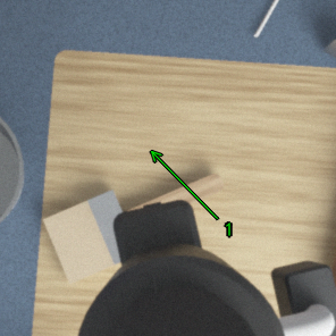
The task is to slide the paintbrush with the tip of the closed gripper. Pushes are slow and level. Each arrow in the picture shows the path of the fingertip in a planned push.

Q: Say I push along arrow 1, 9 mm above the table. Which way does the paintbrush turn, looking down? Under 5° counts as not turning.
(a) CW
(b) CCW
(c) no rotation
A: b
